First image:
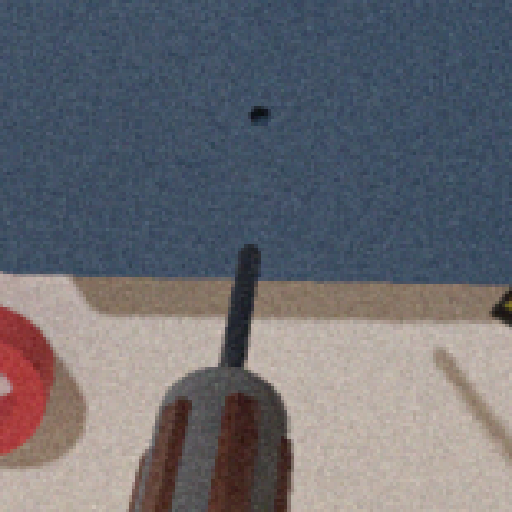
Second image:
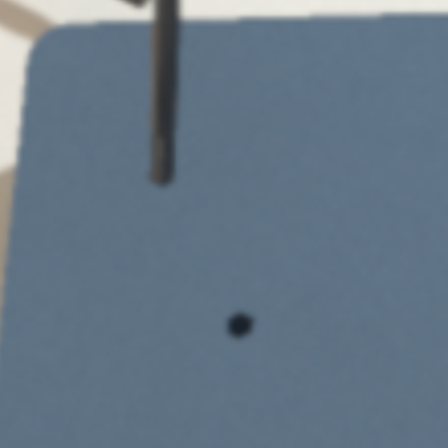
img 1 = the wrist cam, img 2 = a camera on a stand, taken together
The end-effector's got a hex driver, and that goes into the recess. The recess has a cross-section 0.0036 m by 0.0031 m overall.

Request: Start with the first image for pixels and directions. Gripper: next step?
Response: Swing the hex driver's tail end 7° away from the camera, pivoting on its tip. Move the hex driver 0.8 mm left and 5.4 mm toward the camera. Then guide it straight in.
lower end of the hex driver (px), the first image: (249, 253)
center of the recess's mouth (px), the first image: (260, 116)
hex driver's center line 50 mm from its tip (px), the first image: (221, 433)
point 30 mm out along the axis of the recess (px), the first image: (248, 212)
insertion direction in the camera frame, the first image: [-0.05, -0.43, 0.90]
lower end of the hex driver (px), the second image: (162, 176)
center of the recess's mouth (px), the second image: (239, 325)
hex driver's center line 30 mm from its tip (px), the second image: (166, 20)
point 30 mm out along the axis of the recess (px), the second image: (212, 181)
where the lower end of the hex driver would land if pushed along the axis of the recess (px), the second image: (193, 328)
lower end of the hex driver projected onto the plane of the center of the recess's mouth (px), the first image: (262, 149)
